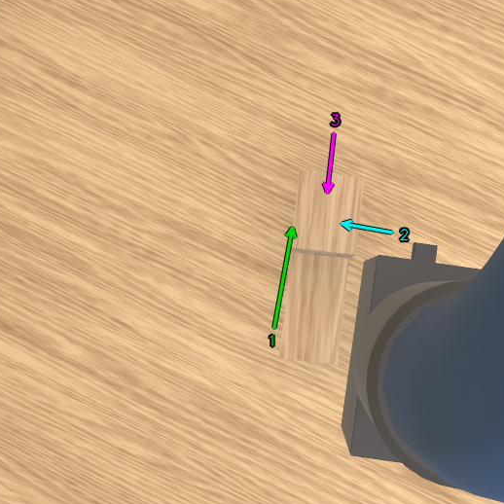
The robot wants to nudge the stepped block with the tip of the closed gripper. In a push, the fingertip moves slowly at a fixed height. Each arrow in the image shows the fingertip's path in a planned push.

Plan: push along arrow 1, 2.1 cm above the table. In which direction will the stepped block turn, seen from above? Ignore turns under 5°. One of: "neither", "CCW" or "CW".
CW
